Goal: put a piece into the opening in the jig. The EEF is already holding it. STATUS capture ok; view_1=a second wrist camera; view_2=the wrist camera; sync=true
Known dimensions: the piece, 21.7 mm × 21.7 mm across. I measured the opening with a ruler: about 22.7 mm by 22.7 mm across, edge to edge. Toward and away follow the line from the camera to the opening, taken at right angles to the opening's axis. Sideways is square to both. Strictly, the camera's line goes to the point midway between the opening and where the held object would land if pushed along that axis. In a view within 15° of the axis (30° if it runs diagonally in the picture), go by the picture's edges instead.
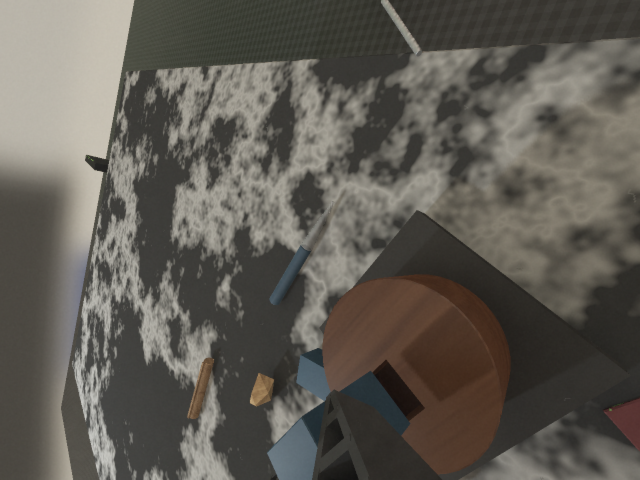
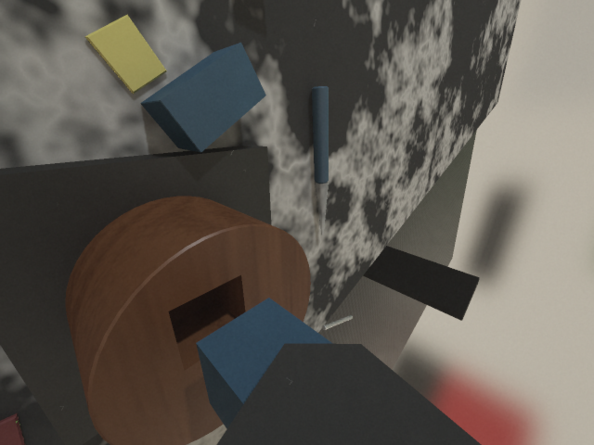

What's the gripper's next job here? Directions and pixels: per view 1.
It's lined up and straight, so guide it straight in.
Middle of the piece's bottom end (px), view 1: [372, 410]
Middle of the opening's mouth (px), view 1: [387, 397]
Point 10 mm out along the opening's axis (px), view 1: [377, 406]
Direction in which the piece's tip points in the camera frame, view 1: [0.62, 0.06, 0.78]
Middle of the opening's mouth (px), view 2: [213, 320]
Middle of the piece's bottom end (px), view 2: [239, 347]
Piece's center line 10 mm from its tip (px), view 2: [262, 371]
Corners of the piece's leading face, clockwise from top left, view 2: [195, 342], [268, 297], [271, 351], [209, 402]
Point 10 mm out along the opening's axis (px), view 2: [231, 339]
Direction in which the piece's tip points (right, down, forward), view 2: [-0.72, -0.27, 0.65]
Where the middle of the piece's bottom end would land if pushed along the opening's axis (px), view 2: [214, 321]
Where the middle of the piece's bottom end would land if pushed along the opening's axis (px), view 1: [387, 396]
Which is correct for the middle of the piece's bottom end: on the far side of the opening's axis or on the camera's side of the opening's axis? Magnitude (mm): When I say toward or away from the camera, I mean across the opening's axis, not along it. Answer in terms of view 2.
0.2 mm to the far side
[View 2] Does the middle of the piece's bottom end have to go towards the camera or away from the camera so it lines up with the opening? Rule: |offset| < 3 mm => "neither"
neither
